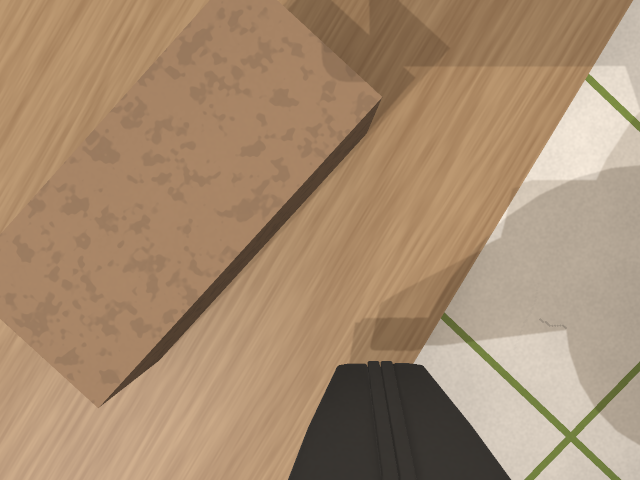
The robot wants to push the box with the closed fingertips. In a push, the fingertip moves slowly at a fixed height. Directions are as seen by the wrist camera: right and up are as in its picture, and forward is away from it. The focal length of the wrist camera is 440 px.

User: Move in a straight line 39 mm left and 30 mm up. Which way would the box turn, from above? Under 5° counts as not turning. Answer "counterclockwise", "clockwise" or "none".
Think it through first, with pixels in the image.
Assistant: The push goes from (378, 378) to (170, 217).
In the image, it goes mostly left.
The center of mass is at (192, 196).
The push's line passes below the center of mass.
Pushing left, below the center of mass, turns it clockwise.
Answer: clockwise
